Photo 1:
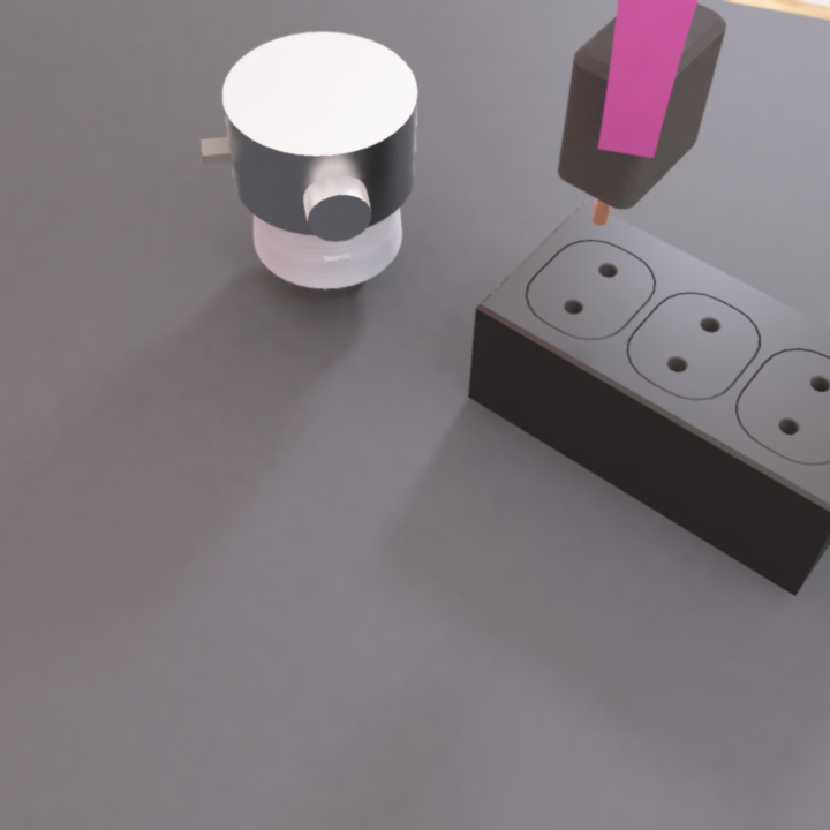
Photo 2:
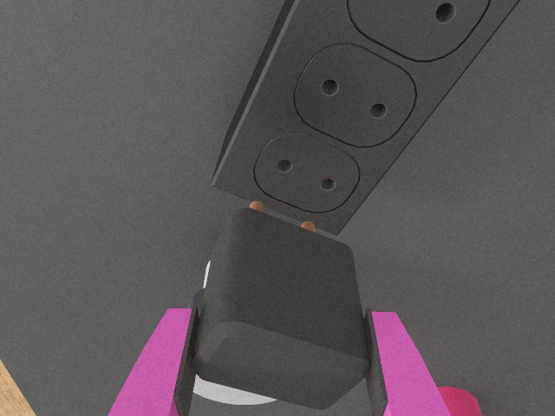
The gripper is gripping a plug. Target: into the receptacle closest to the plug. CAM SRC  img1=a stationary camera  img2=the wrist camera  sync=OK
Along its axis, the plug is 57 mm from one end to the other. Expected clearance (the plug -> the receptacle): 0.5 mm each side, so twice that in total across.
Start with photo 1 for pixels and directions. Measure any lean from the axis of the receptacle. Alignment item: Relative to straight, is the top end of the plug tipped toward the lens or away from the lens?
The top end is tipped 2° toward the lens.
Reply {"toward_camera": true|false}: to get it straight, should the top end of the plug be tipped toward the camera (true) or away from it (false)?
{"toward_camera": false}
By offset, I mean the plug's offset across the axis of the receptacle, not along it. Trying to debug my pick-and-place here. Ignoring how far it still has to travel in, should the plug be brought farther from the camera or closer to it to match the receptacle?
Closer
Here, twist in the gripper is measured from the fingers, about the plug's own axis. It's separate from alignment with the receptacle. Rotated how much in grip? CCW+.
-26°
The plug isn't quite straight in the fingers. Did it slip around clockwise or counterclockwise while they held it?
It slipped around clockwise, 26 degrees.
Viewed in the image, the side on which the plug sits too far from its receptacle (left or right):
Right
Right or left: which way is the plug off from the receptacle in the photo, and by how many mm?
Right, 2.8 mm
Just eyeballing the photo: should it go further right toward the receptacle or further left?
It should go further left.
